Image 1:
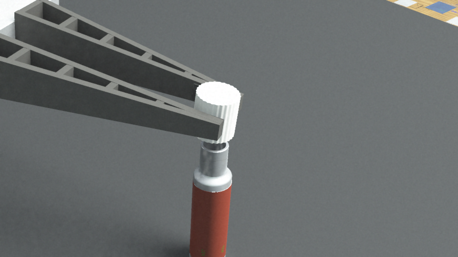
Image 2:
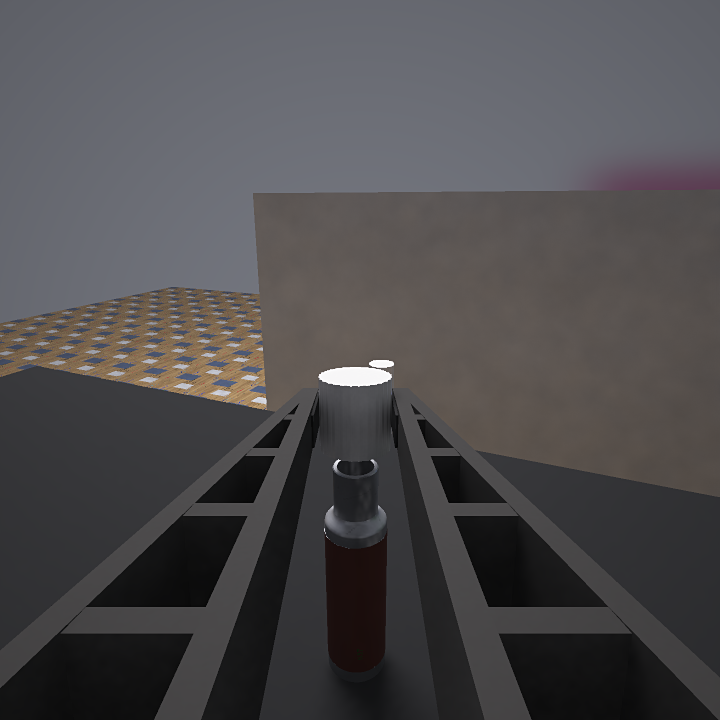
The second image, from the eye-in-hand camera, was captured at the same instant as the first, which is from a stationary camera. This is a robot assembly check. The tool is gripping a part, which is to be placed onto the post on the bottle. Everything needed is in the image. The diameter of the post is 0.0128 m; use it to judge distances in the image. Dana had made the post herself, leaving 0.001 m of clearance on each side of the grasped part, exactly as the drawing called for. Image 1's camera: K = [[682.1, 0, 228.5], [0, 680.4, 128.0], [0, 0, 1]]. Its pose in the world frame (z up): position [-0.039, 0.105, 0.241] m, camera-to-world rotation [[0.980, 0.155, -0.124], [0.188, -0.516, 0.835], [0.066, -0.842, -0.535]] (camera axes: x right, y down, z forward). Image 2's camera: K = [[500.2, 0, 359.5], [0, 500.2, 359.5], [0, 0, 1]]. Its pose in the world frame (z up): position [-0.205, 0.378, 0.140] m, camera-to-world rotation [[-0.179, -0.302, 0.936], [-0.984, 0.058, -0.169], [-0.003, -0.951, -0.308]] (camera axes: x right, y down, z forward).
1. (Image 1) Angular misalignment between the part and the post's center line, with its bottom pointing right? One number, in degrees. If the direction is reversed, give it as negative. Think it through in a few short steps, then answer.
Bottom at [212, 130]
10 mm back along its center line: [215, 112]
If it were straight, that would be at [213, 111]
The difference has a component of 1.7 px right
At about 2.28 px/mm, that's 1.7 / 2.28 = 0.7 mm
Its upper end leans asin(0.7 / 10) = 4° that way, so its bottom points left
=> -4
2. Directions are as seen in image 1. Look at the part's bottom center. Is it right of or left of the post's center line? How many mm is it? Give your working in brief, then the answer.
Bottom at [212, 130], post at [214, 144]
Gap along the axis ≈ 6.7 mm
Pushed straight on, it lands at [211, 143]
Its miss has a component of 2.8 px left
Scale that way ≈ 2.21 px/mm
Offset = 2.8 / 2.21 = 1.3 mm
=> left, 1.3 mm
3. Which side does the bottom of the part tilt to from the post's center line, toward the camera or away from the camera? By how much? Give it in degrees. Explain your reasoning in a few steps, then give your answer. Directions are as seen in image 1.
Bottom at [212, 130]
10 mm back along its center line: [215, 112]
If it were straight, that would be at [213, 111]
The difference has a component of 0.4 px toward the camera
At about 1.17 px/mm, that's 0.4 / 1.17 = 0.3 mm
Its upper end leans asin(0.3 / 10) = 2° that way, so its bottom points away from the camera
=> away, 2 deg
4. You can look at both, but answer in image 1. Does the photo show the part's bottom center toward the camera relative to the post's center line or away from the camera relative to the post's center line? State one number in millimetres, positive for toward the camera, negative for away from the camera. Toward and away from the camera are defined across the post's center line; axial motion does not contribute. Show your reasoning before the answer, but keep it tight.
Image 1: bottom at [212, 130], post at [214, 144]
Image 2: bottom at [355, 446], post at [355, 465]
Let g be the gap along the axis, d the offset away from image 1's camera, and s the offset to the right in image 1
s ≈ -1.3 mm
In image 1 it looks 5.8 mm out along the axis: 0.83 g + 0.56 d = 5.8
In image 2 it looks 0.0 mm across the axis (right is positive): -0.94 d - 0.33 s = 0.0
Solving: g = 6.7 mm, d = 0.5 mm
=> -0.5
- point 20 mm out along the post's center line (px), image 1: [217, 106]
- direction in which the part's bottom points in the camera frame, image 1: [-0.14, 0.82, 0.56]
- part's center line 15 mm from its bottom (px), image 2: [355, 393]
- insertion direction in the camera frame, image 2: [0.00, 0.95, 0.31]
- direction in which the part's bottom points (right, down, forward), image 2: [0.00, 0.97, 0.23]
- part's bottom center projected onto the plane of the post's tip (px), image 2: [355, 468]
